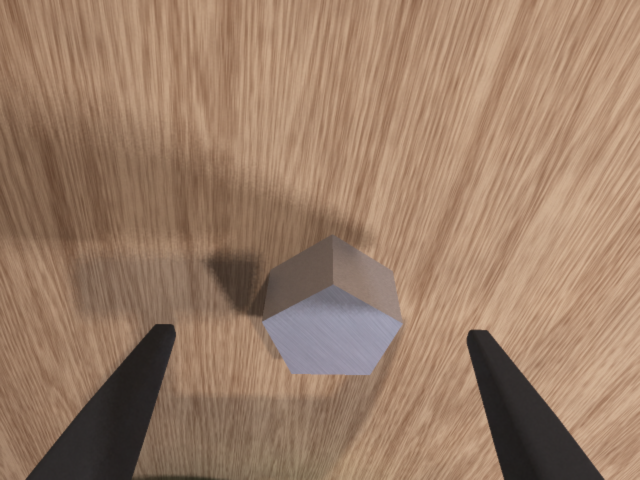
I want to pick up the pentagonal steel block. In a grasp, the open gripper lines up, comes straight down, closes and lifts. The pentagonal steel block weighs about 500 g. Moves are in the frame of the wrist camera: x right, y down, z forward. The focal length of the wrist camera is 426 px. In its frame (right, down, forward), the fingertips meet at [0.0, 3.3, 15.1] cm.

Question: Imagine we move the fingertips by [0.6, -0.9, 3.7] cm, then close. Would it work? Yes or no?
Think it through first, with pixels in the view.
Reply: Open fingertips: [216, 292] and [451, 297]
Their height above the table: 1.0 cm
Way in: clear.
The fingers overlap it by 2.2 cm from their tips.
Width at the pads: 5.4 cm
Once gripped, the pads press on it about 15° from head-on.
Weight: about 500 g
Center of mass: [331, 309], 0.3 cm horizontally from the middle of where it's gripped
The pads can hold that.
Answer: Yes

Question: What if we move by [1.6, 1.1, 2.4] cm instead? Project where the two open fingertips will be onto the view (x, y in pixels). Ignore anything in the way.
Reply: [233, 343] and [486, 347]

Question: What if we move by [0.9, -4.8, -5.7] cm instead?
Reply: [130, 168] and [598, 175]
